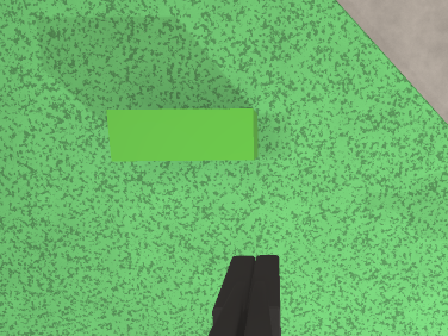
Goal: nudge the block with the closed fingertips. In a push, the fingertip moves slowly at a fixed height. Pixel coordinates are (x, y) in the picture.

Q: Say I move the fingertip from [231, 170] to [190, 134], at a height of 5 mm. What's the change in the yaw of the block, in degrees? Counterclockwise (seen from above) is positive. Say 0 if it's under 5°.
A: 0
